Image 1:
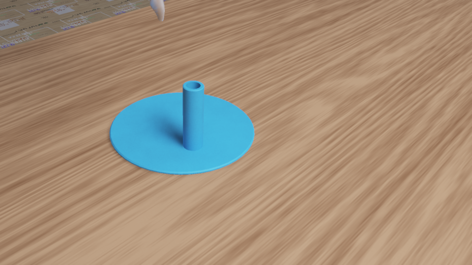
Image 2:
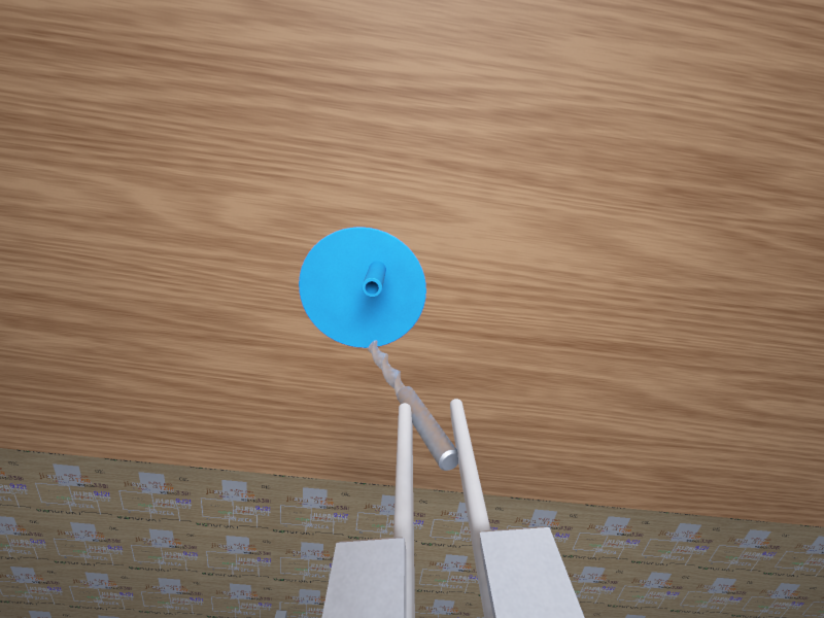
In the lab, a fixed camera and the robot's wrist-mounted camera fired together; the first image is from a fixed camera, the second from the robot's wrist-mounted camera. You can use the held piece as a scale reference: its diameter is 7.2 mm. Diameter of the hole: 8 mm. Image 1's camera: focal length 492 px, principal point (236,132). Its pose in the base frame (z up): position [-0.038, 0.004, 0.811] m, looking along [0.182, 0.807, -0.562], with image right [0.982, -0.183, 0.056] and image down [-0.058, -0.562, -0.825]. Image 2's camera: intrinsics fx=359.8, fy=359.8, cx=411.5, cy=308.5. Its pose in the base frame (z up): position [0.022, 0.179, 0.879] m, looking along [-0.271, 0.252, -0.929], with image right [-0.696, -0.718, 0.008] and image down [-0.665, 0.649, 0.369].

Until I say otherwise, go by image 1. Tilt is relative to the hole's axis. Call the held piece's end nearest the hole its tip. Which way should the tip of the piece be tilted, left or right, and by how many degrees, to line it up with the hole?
Left, 10 degrees
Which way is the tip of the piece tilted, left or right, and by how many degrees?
Right, 10 degrees
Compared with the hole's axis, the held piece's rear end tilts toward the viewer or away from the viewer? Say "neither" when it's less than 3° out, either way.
Toward
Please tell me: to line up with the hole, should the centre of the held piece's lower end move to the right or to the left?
Right
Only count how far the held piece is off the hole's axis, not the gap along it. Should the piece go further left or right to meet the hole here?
right
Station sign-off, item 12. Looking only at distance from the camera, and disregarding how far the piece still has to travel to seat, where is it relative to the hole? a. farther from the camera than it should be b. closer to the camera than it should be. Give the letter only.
a
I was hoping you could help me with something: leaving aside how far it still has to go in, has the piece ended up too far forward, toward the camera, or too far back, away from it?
back
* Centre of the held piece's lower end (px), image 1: (160,17)
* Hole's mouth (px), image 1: (193,85)
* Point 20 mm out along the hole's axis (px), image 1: (193,52)
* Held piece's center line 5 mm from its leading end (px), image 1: (158,9)
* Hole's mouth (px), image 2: (371,287)
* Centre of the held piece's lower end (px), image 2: (372,345)
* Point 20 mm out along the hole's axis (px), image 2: (368,299)
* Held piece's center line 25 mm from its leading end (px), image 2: (386,367)
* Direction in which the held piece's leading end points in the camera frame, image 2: [-0.35, -0.29, 0.89]
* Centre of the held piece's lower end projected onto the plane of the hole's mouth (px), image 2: (378,318)
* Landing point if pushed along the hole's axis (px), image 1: (162,76)
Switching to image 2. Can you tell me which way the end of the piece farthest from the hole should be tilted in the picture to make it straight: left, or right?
Left
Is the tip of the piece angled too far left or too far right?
Too far left
